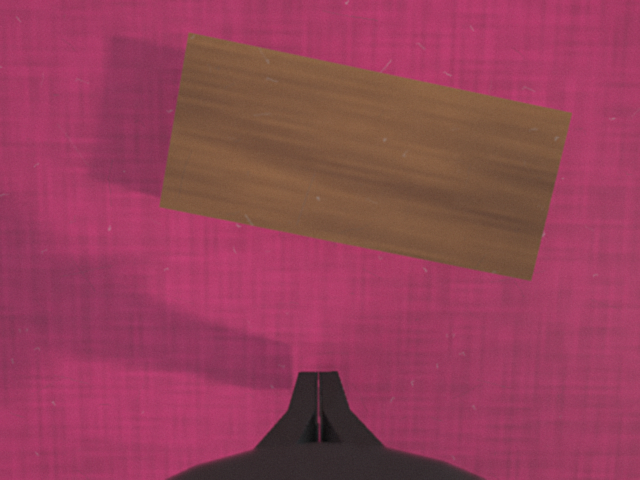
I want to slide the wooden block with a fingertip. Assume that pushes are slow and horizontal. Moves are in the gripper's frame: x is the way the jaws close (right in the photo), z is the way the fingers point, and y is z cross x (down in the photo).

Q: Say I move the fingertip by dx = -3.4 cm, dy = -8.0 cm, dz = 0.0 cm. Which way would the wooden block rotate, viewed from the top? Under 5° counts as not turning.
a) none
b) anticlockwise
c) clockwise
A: c

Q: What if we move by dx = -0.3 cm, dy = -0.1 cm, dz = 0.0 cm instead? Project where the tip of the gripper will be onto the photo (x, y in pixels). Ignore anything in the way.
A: (310, 392)

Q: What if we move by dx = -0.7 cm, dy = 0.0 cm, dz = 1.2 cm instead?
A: (298, 381)

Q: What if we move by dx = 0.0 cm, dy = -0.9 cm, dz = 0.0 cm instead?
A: (318, 369)

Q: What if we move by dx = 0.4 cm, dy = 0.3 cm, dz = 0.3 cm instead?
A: (329, 401)

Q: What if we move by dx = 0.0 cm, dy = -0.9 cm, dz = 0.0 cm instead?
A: (318, 371)
